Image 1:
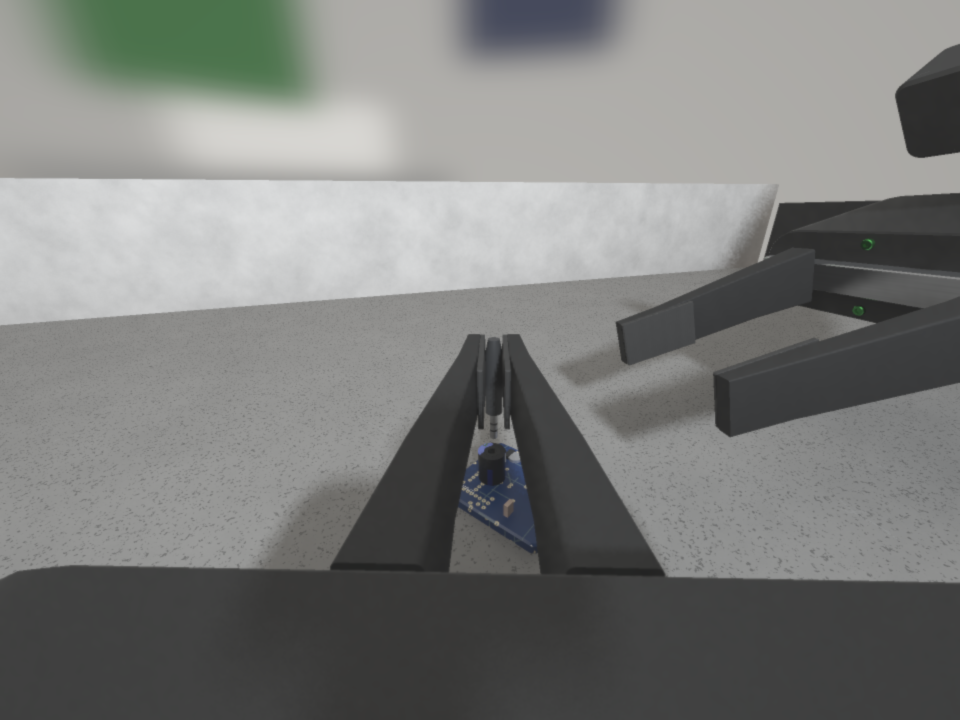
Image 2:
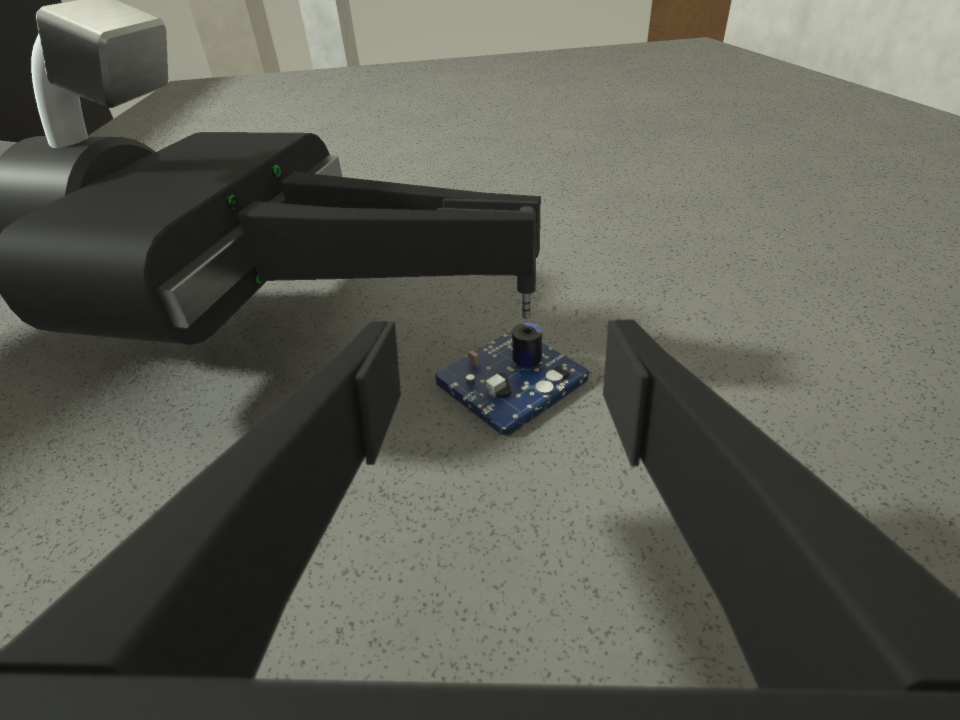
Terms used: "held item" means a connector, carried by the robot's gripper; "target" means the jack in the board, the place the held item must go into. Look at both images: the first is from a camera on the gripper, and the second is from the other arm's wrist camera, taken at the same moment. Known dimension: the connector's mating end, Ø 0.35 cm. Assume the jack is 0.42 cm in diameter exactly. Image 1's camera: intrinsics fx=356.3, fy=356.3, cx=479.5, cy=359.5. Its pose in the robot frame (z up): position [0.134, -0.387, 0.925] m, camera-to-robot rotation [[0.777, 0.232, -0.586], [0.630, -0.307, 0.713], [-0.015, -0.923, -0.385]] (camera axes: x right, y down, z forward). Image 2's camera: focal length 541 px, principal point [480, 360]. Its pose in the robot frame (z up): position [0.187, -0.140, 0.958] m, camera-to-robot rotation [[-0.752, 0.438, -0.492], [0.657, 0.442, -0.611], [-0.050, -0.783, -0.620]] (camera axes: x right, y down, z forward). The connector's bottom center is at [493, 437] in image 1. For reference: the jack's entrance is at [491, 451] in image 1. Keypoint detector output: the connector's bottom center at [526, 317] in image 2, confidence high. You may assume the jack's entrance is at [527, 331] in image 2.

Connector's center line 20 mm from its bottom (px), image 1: [493, 399]
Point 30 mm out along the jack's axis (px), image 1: [491, 395]
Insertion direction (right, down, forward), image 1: [0.01, 0.92, 0.38]
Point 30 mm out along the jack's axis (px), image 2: [527, 270]
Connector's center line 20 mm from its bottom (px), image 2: [526, 276]
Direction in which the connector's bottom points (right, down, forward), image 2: [0.05, 0.78, 0.62]
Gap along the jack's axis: 7.8 mm
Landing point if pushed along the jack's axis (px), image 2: [526, 332]
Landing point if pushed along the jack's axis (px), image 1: [493, 451]
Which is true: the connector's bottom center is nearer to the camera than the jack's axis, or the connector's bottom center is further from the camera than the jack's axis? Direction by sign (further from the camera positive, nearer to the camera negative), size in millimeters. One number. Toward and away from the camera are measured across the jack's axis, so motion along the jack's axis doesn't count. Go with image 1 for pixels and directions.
-0.3
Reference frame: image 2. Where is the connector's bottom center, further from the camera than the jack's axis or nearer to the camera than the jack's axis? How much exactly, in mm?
0.8 mm nearer
